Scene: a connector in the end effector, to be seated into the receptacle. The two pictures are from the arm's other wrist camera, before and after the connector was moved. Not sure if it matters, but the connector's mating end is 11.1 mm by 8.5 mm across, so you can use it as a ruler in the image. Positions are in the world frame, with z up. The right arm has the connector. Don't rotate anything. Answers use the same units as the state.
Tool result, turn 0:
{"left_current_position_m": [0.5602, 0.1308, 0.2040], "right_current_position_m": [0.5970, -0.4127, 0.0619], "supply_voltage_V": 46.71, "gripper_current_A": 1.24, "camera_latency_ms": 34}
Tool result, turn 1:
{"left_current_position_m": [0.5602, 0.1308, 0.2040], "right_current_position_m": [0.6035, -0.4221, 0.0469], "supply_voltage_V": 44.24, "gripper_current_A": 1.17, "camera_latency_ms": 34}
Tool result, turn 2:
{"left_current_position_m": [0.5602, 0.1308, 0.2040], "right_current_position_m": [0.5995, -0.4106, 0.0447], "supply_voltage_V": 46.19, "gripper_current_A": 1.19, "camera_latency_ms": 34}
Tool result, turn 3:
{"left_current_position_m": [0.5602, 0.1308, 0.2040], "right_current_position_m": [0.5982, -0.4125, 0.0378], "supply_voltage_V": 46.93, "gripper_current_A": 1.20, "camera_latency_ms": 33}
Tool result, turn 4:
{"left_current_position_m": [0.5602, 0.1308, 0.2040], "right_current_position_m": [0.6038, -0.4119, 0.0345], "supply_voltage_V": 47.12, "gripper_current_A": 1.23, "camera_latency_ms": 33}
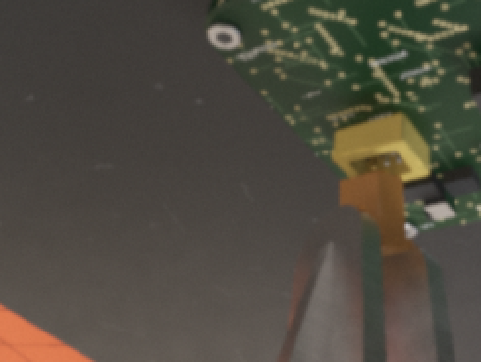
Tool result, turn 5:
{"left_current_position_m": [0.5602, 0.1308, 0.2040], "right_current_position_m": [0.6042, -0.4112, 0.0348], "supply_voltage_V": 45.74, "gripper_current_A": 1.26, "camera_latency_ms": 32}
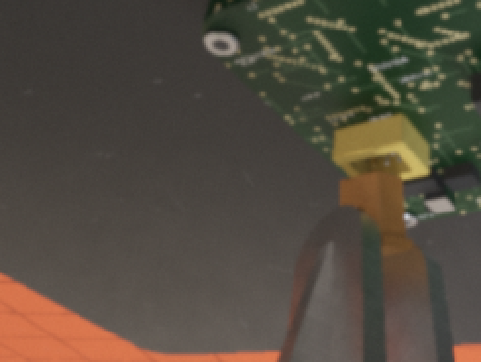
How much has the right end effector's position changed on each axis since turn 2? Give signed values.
[0.0047, -0.0006, -0.0099]

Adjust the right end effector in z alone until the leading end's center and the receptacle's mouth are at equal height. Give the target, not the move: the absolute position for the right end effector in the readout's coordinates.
[0.6042, -0.4112, 0.0323]

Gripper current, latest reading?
1.26 A
